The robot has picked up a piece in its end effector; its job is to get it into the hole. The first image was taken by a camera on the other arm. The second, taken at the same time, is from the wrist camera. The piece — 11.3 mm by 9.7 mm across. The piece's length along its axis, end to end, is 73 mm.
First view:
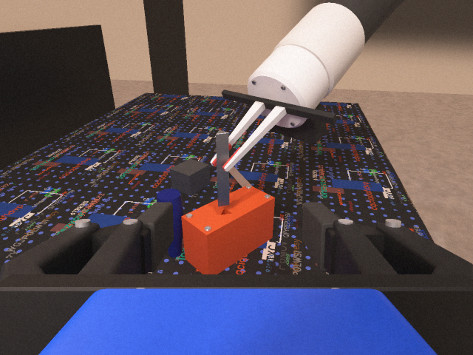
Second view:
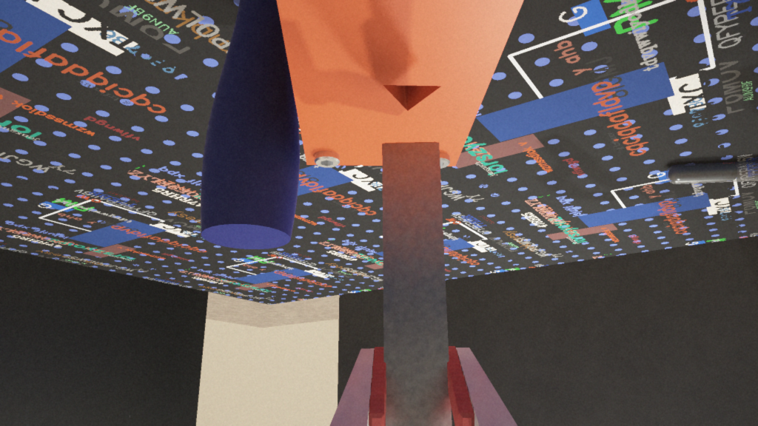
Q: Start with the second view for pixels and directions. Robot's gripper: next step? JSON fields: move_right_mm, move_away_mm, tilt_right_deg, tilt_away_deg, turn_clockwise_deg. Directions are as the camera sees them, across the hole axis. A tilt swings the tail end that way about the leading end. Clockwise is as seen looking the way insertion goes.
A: {"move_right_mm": 0.4, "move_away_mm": -3.4, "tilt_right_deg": 0, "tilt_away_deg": 0, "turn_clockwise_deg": 4}
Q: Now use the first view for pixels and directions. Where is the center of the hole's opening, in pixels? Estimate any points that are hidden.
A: [225, 212]
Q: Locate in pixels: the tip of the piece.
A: [222, 204]
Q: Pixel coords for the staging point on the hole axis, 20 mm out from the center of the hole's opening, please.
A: [225, 194]
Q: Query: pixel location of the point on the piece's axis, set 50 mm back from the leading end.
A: [221, 156]
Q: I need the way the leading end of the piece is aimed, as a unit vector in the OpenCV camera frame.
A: [0.00, 0.89, 0.45]
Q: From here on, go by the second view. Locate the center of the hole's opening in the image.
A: [410, 94]
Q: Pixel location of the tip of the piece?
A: [410, 148]
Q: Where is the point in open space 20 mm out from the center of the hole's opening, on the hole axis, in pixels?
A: [413, 185]
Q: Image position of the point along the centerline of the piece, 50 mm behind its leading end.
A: [417, 408]
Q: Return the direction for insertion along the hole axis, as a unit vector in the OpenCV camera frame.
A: [-0.01, -0.94, 0.33]
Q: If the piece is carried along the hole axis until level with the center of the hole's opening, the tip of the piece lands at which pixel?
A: [408, 103]
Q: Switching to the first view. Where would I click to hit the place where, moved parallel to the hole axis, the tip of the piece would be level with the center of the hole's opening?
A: [223, 213]
